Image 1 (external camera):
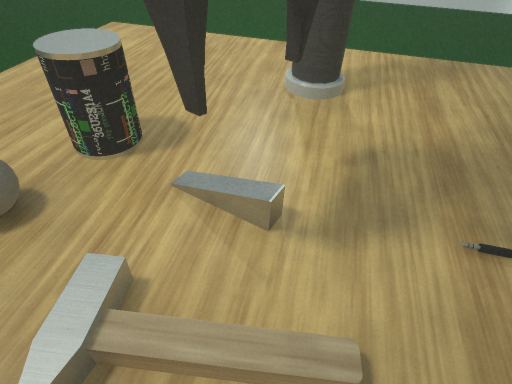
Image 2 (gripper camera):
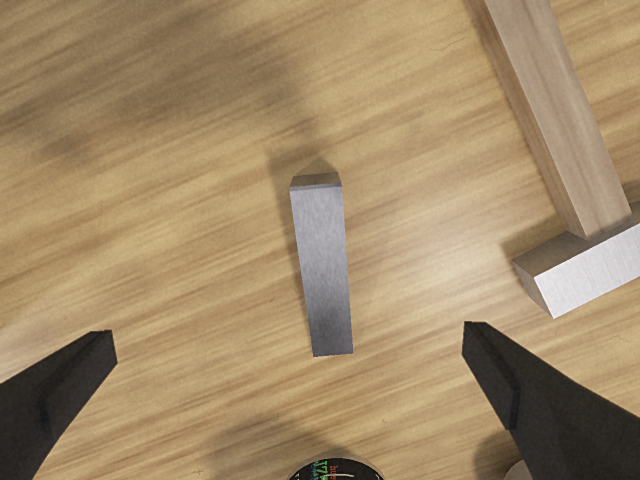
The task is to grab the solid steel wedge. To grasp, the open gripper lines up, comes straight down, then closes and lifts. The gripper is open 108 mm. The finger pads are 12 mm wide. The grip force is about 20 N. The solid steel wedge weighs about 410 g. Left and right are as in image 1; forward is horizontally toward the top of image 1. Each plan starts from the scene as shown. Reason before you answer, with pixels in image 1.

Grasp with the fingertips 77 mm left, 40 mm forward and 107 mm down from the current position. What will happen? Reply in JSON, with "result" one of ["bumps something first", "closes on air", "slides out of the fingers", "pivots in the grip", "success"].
Open fingertips: (130, 193) and (209, 142)
Their height above the table: 9 mm
Way in: clear.
Between the pads: nothing. They close 24 mm to the side of it.
Answer: {"result": "closes on air"}

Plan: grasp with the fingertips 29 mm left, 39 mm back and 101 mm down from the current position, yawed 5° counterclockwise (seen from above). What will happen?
Open fingertips: (169, 266) and (247, 184)
Their height above the table: 14 mm
Way in: clear.
The fingers overlap it by 12 mm from their tips.
Width at the pads: 24 mm
Once gripped, the pads press on it head-on.
Weight: about 410 g
Center of mass: (237, 196), 1 mm horizontally from the middle of where it's gripped
The pads can hold that.
Answer: It's held firmly, and lifts cleanly.

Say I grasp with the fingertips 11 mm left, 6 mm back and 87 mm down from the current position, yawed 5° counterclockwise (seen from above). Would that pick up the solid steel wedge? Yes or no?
Open fingertips: (199, 219) and (266, 151)
Their height above the table: 28 mm
Way in: clear.
Between the pads: nothing. They close 3 mm short of it.
Answer: No

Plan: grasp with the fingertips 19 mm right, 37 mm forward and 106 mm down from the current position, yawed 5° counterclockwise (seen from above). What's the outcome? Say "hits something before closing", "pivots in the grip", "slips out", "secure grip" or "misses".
Open fingertips: (239, 199) and (291, 144)
Their height above the table: 10 mm
Way in: a finger hits the solid steel wedge at (243, 189).
Answer: hits something before closing

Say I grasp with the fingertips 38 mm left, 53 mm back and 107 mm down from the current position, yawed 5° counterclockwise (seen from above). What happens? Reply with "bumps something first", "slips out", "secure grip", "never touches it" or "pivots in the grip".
Open fingertips: (153, 287) and (236, 198)
Their height above the table: 8 mm
Way in: a finger hits the solid steel wedge at (242, 186).
Answer: bumps something first
